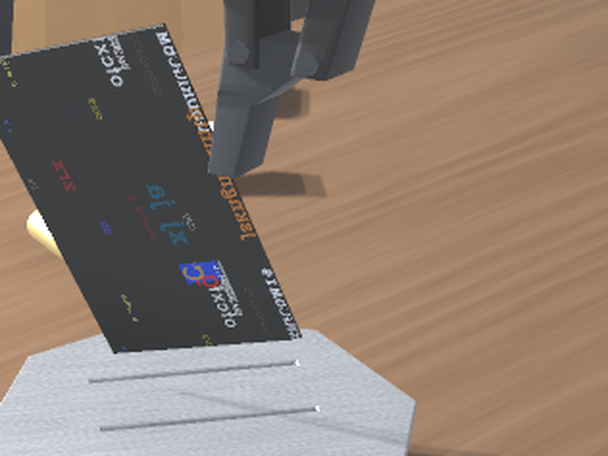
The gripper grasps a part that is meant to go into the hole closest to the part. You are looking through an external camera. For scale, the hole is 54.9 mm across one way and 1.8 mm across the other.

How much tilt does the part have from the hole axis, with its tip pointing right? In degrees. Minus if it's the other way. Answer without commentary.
22
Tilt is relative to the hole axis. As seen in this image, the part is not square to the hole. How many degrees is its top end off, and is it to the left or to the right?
22 degrees, to the left
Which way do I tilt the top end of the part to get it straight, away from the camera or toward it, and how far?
Away from the camera, 4 degrees
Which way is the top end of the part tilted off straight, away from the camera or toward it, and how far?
Toward the camera, 4 degrees
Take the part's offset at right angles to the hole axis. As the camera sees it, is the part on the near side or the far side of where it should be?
the far side
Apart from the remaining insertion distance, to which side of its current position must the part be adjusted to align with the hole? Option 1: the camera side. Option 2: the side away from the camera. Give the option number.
1
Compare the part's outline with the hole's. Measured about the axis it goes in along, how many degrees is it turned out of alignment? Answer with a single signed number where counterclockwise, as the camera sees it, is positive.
-33 degrees
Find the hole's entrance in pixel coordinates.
(210, 418)
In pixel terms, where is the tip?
(205, 346)
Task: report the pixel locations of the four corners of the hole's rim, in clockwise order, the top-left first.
(103, 426), (313, 406), (315, 410), (104, 430)
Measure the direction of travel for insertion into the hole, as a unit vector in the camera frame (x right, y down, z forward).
[0.01, 0.83, 0.56]
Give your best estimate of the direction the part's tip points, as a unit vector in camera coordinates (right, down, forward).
[0.39, 0.73, 0.57]
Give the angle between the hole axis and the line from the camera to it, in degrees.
57
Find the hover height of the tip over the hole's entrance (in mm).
17
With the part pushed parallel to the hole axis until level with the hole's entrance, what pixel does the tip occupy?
(204, 405)
